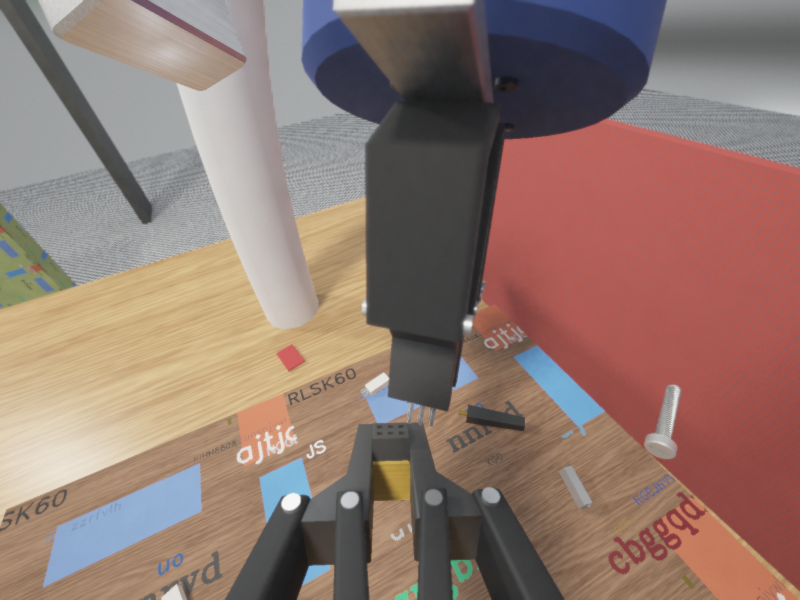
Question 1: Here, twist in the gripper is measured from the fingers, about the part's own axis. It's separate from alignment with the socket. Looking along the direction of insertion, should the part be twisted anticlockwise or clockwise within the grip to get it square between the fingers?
clockwise

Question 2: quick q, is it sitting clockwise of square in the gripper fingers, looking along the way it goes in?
no

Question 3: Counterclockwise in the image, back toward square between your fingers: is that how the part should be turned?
No

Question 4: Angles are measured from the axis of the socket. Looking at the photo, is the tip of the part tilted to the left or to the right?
To the left.

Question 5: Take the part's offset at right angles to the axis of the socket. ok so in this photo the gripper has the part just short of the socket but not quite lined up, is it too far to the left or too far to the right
too far to the right
